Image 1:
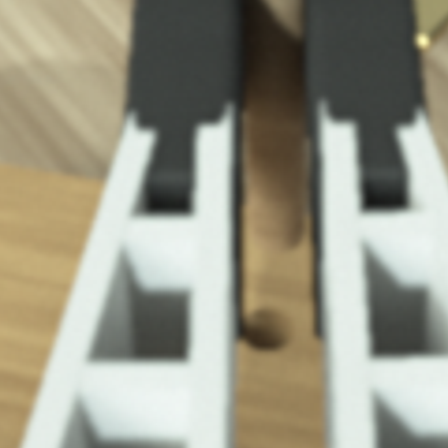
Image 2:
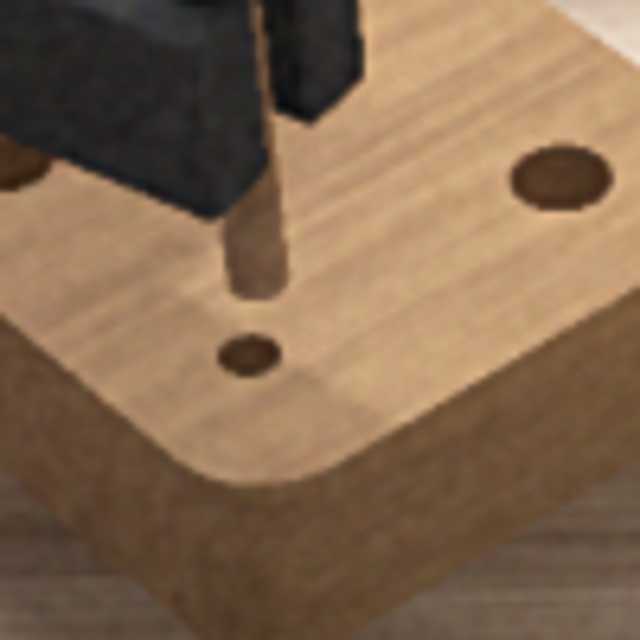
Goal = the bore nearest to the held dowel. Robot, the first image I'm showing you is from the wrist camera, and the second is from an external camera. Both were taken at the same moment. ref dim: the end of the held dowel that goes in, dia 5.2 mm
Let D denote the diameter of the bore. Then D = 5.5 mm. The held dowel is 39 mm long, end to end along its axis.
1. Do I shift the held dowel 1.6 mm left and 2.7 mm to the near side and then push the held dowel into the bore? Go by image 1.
Not yet. Tilt the held dowel's upper end 2° left, pivoting on its tip. Then make that move, and slide it straight in.
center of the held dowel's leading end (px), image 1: (277, 231)
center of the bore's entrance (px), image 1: (267, 329)
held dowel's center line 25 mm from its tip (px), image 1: (274, 23)
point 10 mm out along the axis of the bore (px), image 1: (262, 259)
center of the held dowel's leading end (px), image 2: (258, 280)
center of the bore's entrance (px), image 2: (250, 355)
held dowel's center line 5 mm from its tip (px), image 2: (253, 235)
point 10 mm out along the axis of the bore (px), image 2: (242, 265)
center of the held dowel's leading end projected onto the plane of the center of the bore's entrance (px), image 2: (266, 377)
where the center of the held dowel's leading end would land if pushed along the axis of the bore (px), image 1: (282, 306)

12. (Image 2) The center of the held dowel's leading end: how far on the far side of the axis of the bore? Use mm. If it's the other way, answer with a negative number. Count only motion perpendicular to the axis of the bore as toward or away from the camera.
-2.9
